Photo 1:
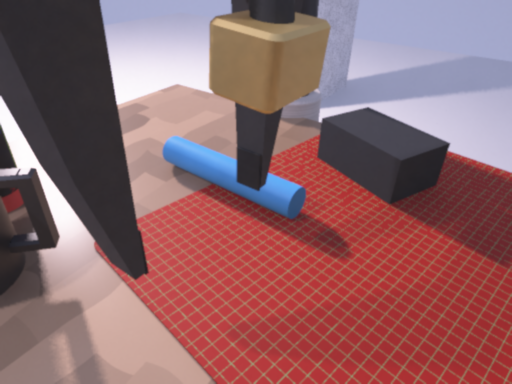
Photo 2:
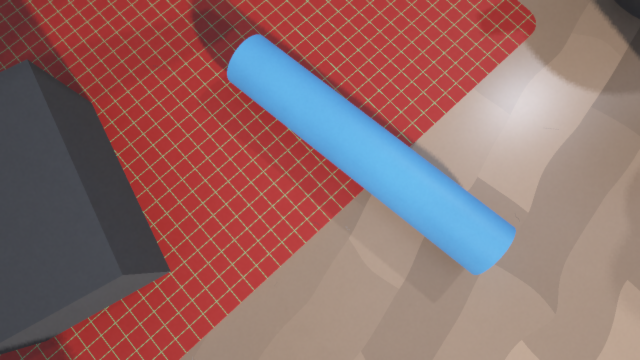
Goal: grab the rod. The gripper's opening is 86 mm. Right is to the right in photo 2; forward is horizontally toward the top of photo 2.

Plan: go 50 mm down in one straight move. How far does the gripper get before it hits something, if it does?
All the way
